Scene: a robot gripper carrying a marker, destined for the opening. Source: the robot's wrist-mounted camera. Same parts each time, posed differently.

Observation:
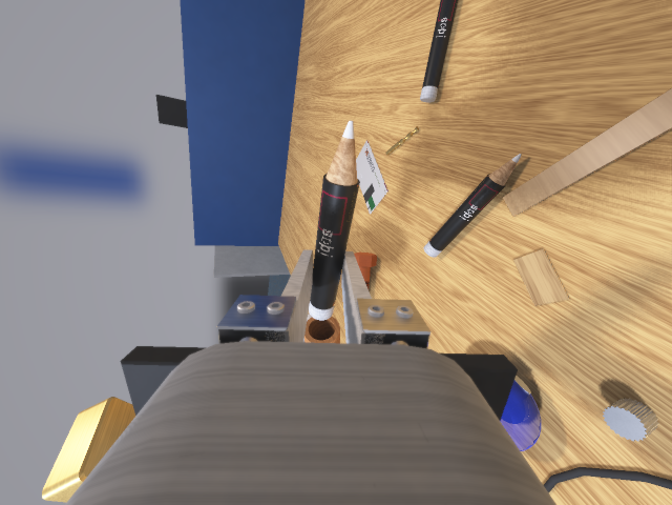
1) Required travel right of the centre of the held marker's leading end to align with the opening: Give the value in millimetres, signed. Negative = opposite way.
-0.1
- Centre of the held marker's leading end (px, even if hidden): (320, 311)
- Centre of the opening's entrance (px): (321, 328)
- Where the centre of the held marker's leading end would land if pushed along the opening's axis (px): (321, 326)

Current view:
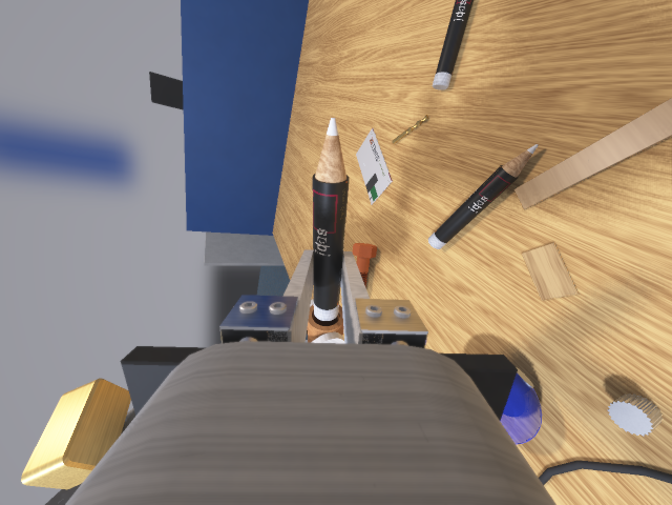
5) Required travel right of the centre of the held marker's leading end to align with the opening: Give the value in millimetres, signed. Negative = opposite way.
0.0
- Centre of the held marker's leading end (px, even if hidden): (326, 311)
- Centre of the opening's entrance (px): (326, 314)
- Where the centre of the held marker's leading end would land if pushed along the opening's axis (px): (326, 314)

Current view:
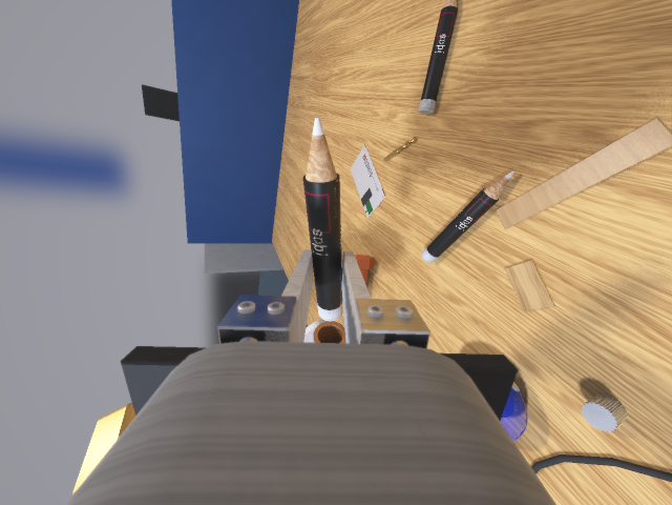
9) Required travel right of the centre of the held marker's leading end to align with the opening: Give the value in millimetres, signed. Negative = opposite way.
-0.2
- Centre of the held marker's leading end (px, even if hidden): (330, 312)
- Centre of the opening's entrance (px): (330, 335)
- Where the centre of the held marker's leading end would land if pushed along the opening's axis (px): (330, 338)

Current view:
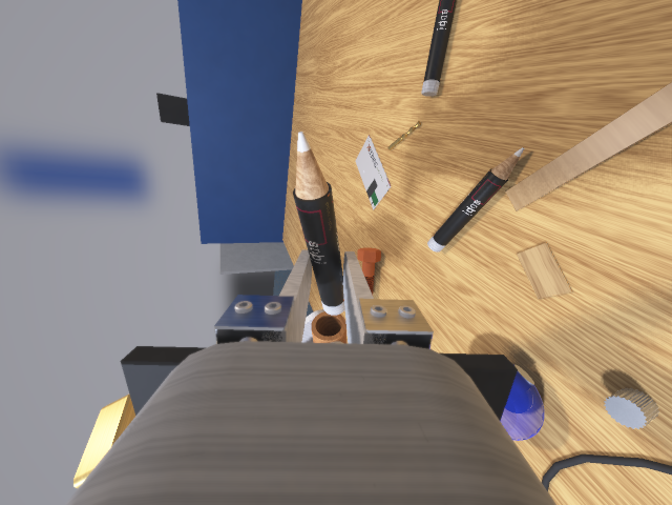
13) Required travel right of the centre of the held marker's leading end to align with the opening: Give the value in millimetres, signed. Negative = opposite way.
-5.4
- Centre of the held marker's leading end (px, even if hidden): (334, 305)
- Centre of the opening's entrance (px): (328, 324)
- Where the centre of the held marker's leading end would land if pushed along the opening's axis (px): (335, 321)

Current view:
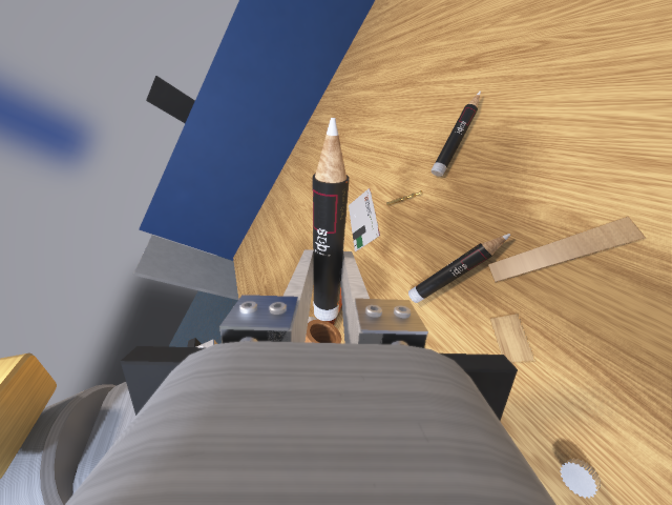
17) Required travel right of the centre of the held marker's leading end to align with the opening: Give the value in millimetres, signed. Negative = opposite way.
4.4
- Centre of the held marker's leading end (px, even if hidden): (326, 311)
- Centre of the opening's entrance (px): (323, 333)
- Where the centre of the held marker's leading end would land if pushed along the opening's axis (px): (320, 325)

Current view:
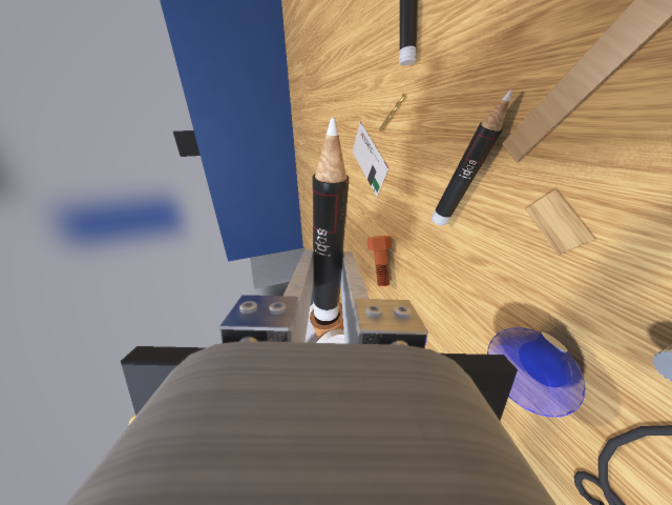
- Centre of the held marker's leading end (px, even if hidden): (326, 311)
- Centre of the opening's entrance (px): (327, 314)
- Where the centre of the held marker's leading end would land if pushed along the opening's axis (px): (329, 319)
